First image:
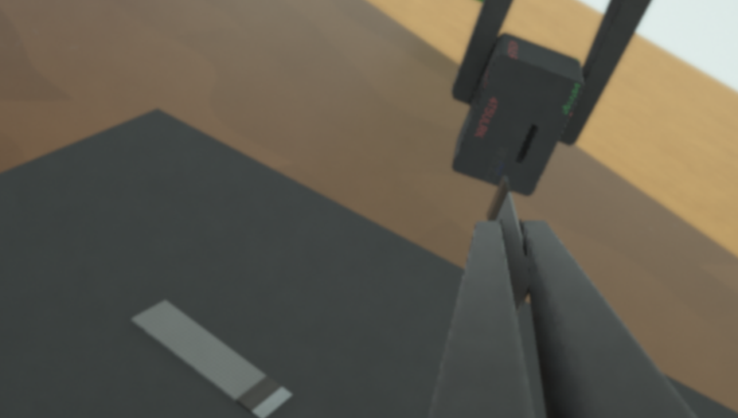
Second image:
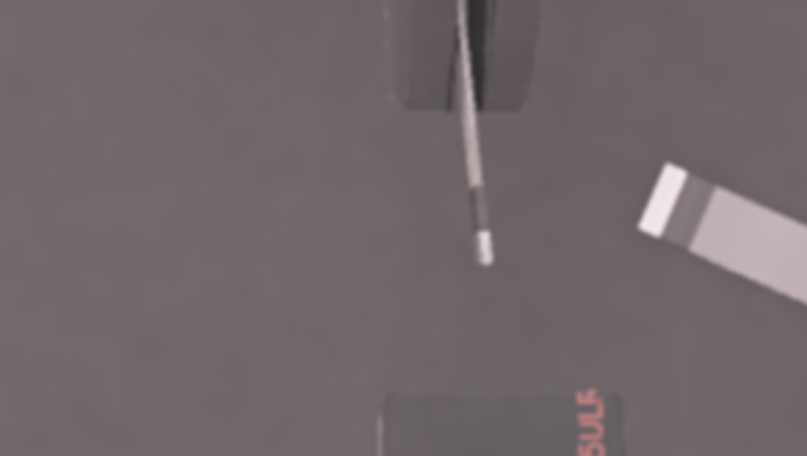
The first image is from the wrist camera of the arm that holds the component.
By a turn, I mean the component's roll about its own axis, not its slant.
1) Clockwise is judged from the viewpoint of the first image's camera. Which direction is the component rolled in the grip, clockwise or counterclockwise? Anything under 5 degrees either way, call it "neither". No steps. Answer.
Clockwise
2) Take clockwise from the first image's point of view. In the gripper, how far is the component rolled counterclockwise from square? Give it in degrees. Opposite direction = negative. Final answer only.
-22
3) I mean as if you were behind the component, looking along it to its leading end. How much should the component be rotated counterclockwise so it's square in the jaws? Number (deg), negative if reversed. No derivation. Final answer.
22
